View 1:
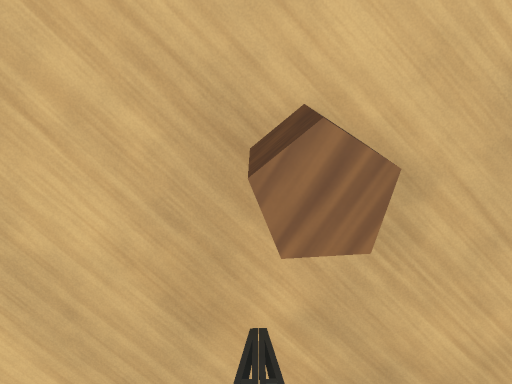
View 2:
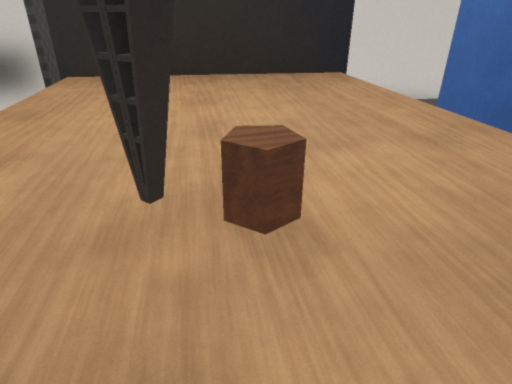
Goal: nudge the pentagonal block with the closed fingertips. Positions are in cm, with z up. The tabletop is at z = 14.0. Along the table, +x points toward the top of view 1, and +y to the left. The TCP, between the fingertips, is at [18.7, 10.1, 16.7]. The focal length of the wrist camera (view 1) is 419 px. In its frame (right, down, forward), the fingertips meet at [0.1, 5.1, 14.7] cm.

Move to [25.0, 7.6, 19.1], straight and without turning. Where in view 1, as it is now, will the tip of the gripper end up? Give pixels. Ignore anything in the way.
[357, 179]

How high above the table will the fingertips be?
5.1 cm

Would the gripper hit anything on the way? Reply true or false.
true

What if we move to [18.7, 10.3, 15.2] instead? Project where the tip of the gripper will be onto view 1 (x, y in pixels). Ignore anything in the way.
[251, 313]

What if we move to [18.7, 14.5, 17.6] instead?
[122, 354]

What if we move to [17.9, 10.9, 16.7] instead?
[234, 356]

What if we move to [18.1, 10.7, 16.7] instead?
[240, 351]
